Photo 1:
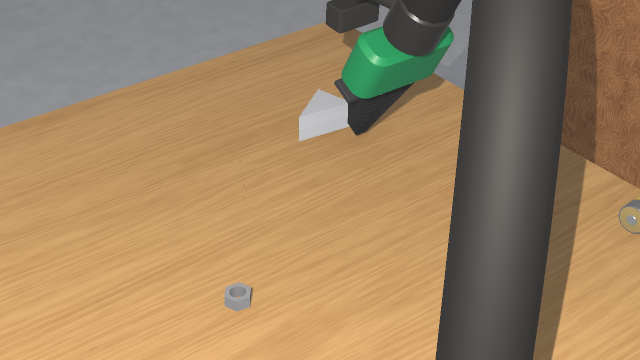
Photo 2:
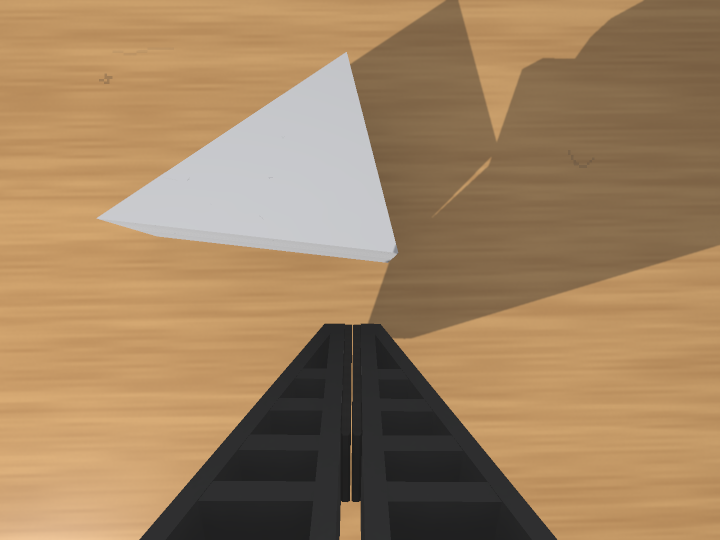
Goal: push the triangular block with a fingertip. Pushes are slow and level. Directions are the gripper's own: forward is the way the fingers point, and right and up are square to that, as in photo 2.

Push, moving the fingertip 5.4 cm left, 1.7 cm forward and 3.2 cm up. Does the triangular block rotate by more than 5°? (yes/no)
yes

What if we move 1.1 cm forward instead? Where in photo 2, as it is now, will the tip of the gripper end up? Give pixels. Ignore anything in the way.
(352, 325)
